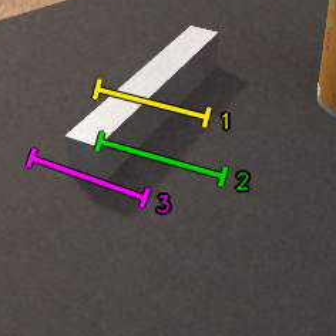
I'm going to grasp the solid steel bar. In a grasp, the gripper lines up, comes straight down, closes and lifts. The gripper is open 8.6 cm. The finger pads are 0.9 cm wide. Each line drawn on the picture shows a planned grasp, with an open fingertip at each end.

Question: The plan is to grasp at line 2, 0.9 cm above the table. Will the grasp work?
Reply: No
